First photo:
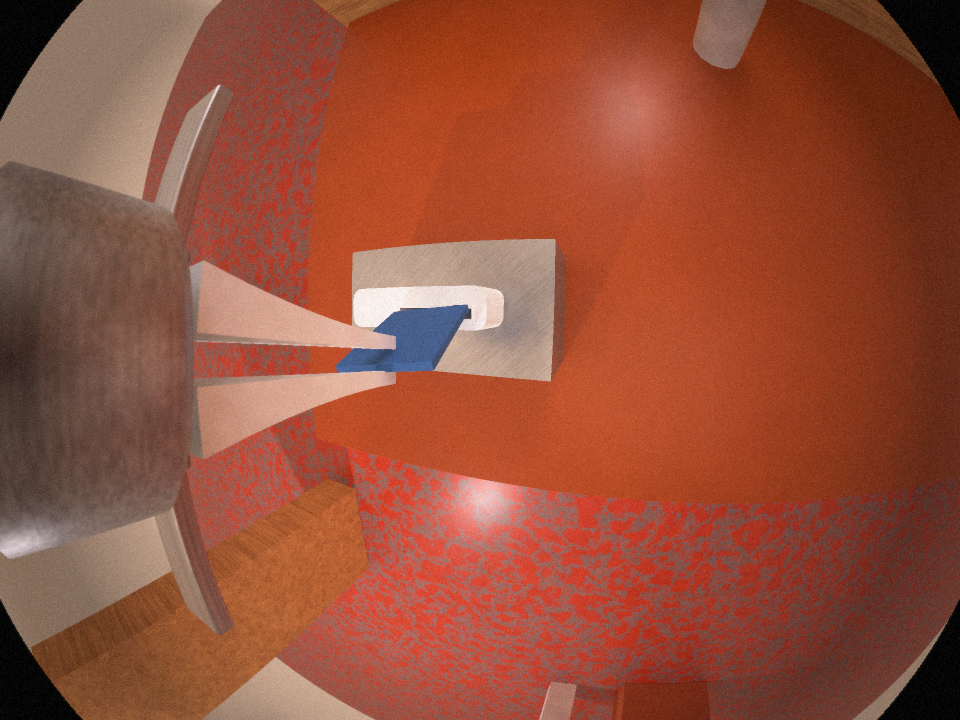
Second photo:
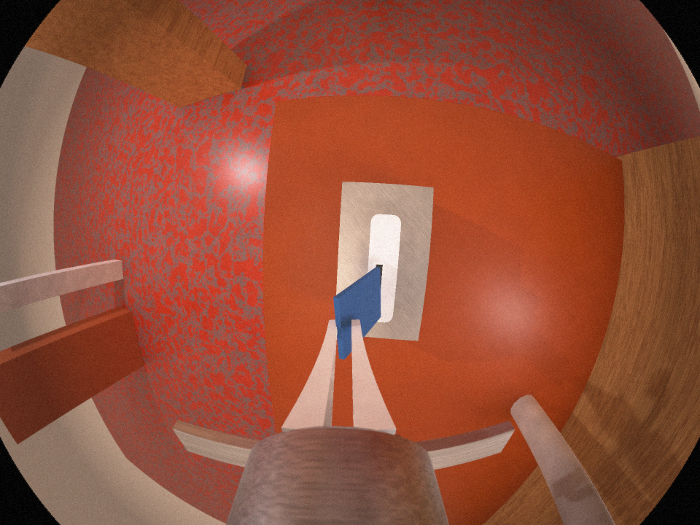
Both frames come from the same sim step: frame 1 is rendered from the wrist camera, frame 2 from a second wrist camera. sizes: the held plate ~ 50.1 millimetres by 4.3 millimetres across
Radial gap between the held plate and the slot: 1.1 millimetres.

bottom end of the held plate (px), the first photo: (430, 311)
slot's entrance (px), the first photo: (433, 313)
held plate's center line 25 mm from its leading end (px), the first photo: (416, 326)
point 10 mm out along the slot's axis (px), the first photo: (426, 313)
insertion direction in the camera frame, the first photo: [0.33, -0.15, 0.93]
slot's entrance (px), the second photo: (377, 291)
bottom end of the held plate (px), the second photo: (378, 292)
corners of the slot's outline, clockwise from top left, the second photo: (375, 264), (382, 264), (378, 317), (371, 316)
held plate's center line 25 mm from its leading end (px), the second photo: (367, 303)
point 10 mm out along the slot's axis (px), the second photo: (376, 294)
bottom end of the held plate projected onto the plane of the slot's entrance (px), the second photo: (378, 291)
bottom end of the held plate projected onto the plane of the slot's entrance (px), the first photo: (433, 310)

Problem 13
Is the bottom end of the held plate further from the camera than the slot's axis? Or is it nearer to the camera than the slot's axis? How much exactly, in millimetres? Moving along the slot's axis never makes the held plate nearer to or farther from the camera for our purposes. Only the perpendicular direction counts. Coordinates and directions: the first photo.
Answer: 0.0 mm

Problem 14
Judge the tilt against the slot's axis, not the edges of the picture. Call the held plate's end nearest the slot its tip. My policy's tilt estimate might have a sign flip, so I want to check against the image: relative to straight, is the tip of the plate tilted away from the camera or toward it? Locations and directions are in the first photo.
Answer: The tip is tilted away from the camera.

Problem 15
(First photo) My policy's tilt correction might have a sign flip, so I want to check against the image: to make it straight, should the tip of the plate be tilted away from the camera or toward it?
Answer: The tip should be tilted toward the camera.

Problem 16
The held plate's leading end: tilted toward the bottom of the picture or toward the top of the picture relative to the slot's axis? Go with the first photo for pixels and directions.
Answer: up

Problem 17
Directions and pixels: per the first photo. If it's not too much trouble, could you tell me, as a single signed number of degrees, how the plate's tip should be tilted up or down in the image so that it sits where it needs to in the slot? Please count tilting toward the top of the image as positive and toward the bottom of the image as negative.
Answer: -20°

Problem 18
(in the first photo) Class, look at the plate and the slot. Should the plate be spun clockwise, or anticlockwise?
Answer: clockwise

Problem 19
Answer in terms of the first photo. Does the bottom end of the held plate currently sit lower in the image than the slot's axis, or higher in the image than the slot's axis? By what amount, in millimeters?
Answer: 1.5 mm higher
